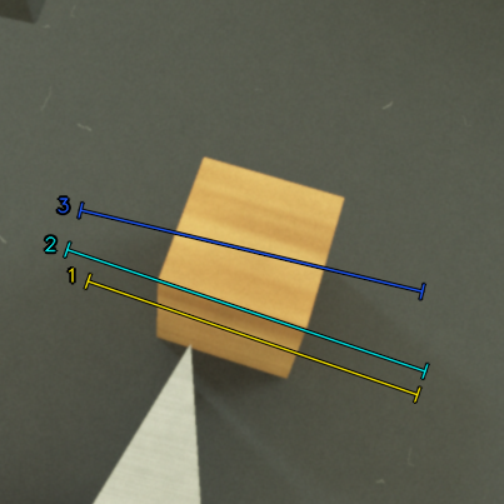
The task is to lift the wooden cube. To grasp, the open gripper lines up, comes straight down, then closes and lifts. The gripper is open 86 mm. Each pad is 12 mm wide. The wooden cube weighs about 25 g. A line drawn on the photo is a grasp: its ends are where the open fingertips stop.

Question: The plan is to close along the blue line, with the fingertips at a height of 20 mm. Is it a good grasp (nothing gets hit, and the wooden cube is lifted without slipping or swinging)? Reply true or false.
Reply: true
